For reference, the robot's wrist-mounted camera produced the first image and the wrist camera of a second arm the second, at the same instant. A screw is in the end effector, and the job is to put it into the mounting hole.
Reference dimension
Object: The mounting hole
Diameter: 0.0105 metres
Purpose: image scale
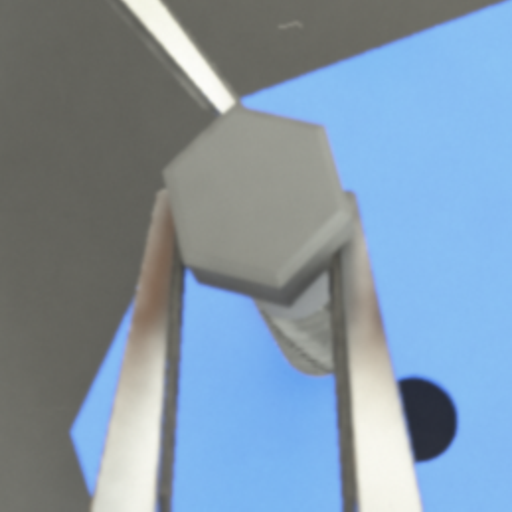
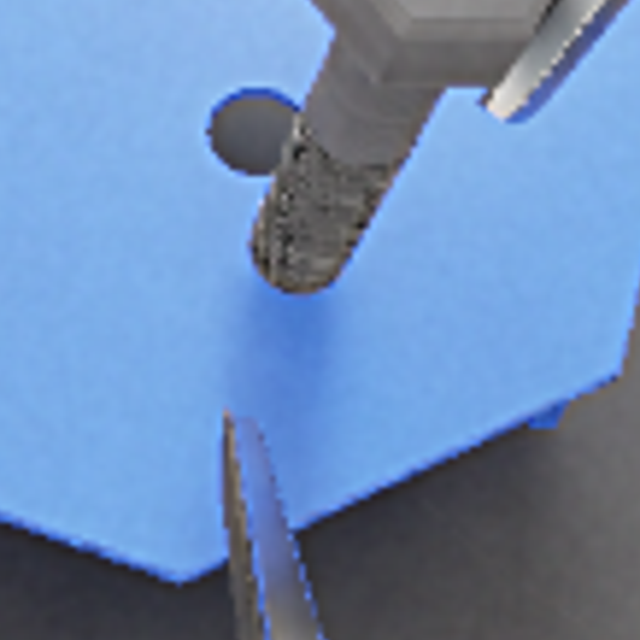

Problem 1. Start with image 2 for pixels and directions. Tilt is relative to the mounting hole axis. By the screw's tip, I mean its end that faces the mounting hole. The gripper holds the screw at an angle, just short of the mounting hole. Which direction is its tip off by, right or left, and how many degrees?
Left, 6.4 degrees

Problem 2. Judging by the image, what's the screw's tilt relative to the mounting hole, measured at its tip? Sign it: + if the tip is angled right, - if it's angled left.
-6.4°

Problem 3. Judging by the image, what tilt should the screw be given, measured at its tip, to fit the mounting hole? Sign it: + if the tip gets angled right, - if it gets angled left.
6.4°

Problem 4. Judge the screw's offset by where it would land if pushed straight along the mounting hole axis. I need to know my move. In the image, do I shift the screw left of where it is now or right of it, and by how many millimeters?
Left of it, 5.4 mm

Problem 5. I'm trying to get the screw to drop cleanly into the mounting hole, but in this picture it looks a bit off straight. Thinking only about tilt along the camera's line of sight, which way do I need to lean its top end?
Away from the camera

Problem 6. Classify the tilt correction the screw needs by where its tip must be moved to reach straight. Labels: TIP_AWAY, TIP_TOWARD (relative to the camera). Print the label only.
TIP_TOWARD

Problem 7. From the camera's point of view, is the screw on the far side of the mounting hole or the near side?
The near side

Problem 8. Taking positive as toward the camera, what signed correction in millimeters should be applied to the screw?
-13.8 mm

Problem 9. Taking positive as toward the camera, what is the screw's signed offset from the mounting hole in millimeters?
+13.8 mm
